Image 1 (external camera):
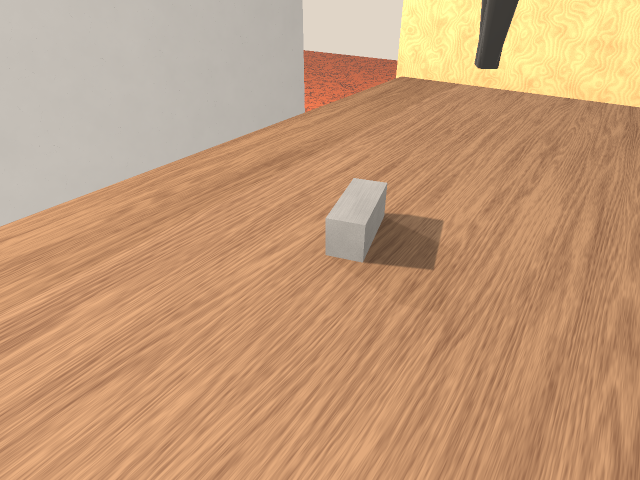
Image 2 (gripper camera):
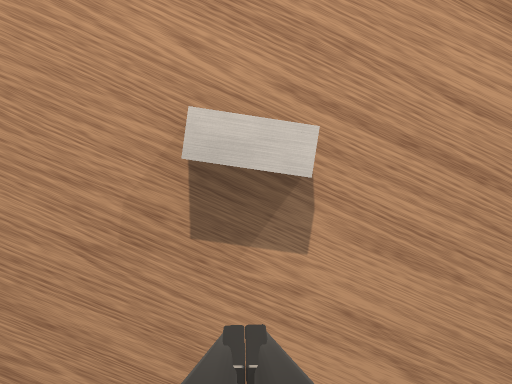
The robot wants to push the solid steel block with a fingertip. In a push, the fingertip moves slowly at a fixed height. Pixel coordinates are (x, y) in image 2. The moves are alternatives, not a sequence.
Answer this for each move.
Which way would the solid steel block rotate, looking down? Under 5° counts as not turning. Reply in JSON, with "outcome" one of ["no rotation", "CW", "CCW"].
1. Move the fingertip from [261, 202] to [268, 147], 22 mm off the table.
{"outcome": "CCW"}
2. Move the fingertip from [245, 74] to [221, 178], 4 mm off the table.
{"outcome": "CCW"}
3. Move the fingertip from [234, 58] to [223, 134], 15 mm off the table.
{"outcome": "CCW"}
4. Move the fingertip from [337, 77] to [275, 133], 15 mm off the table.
{"outcome": "CW"}
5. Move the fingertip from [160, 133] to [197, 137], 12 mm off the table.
{"outcome": "no rotation"}
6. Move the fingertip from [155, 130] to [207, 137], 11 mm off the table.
{"outcome": "no rotation"}
